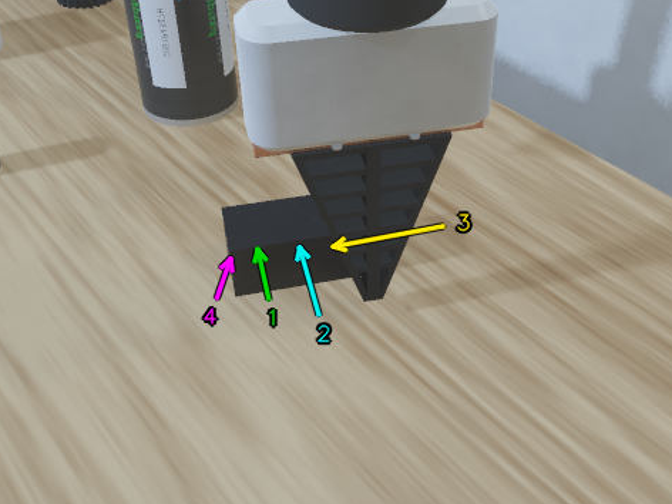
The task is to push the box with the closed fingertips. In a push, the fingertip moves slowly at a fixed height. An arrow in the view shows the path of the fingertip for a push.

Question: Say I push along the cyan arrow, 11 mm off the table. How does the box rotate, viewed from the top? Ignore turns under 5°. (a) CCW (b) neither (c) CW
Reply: b
